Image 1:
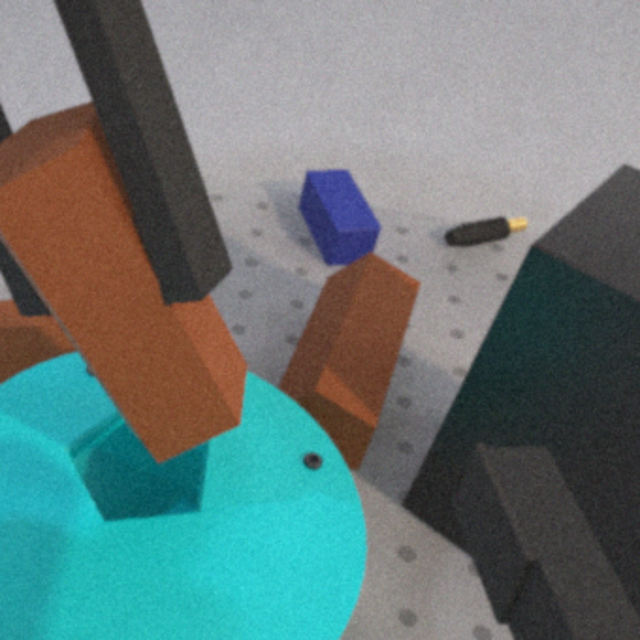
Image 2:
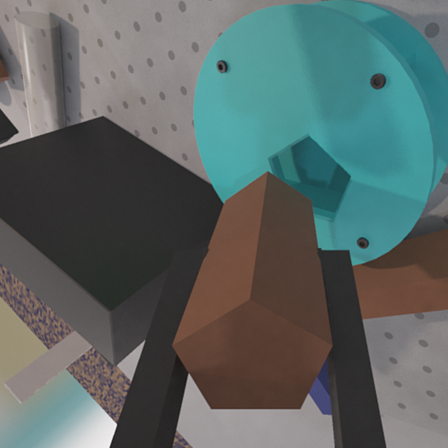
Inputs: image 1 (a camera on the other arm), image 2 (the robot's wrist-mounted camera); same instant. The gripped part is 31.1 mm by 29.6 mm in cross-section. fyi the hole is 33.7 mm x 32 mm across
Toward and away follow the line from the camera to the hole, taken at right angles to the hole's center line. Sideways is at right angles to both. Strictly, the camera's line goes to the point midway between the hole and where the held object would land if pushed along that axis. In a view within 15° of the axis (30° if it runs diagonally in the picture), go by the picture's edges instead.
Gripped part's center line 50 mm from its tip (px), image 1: (78, 227)

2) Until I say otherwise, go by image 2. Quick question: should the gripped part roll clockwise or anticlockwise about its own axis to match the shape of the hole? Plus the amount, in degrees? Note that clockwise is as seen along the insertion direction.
0 deg

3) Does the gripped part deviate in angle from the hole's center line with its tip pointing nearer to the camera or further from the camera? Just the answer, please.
Further

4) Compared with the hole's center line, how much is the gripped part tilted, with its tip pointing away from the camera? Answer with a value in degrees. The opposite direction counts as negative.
26
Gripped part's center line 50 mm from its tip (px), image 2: (259, 304)
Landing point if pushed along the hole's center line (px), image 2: (291, 194)
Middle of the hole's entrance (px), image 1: (141, 462)
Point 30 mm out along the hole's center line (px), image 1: (149, 375)
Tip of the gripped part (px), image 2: (268, 213)

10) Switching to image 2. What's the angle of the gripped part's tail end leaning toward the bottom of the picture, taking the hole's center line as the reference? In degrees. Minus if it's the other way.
18
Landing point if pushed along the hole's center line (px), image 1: (182, 452)
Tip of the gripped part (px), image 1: (189, 407)
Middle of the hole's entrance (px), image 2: (307, 181)
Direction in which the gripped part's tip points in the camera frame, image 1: [0.45, 0.73, 0.52]

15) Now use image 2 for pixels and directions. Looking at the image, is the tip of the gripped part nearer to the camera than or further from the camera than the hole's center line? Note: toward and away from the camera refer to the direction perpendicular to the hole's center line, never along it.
Further

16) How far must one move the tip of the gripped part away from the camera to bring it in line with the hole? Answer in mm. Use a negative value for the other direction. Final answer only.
-10.5
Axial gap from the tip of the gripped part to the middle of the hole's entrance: 16.4 mm
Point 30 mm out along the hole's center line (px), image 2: (263, 218)
